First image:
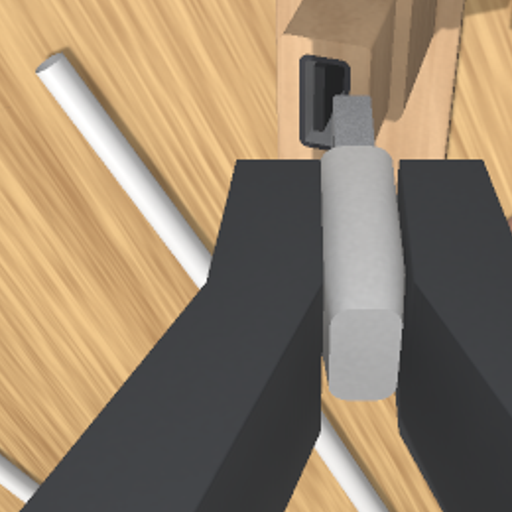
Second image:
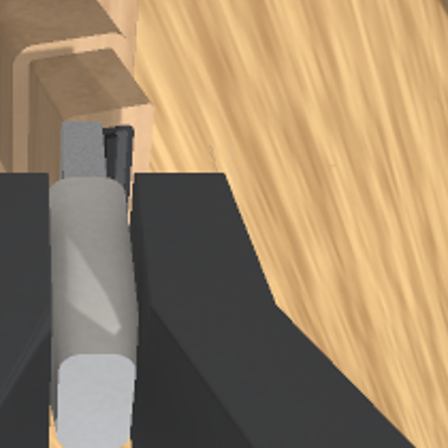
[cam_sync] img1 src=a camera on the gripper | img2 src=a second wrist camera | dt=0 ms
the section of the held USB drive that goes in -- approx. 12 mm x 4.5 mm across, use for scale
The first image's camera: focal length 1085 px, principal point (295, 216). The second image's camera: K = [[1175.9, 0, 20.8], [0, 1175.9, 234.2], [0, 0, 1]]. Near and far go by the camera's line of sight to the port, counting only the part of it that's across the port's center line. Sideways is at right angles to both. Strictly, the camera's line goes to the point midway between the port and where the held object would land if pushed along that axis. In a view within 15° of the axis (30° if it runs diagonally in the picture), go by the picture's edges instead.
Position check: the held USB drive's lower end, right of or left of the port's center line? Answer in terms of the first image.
right

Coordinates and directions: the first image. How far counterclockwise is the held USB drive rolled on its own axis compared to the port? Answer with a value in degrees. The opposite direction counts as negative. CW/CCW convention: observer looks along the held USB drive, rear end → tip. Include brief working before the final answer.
Across its tip, its midline runs from (331, 135) to (368, 135)
Matched to the port, that would run from (331, 135) to (368, 135)
So it's rolled about 0°
Answer: 0

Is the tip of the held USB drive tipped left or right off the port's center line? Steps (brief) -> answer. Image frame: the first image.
Tip at (350, 135)
30 mm back along its center line: (361, 311)
If it were straight, that would be at (274, 307)
The difference has a component of 79.6 px right
At about 9.82 px/mm, that's 79.6 / 9.82 = 8.1 mm
Its rear end leans asin(8.1 / 30) = 16° that way, so its tip points left
Answer: left

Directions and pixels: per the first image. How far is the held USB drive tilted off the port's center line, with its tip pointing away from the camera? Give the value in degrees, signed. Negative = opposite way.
+7

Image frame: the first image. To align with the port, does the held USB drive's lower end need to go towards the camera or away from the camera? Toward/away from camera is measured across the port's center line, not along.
towards

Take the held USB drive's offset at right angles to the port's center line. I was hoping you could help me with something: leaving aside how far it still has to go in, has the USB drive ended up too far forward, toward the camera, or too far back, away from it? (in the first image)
back
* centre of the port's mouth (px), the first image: (324, 105)
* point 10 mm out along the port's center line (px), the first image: (300, 154)
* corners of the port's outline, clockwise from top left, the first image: (305, 59), (344, 66), (341, 148), (304, 141)
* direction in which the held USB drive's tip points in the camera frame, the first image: [0.00, -0.65, 0.76]
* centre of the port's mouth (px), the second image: (105, 176)
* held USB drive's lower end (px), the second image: (80, 163)
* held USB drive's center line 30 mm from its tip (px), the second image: (92, 355)
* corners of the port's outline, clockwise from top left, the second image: (88, 136), (127, 129), (122, 214), (84, 221)
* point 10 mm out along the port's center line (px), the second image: (137, 227)
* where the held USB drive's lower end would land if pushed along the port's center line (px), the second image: (77, 159)
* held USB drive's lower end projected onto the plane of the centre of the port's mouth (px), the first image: (352, 131)
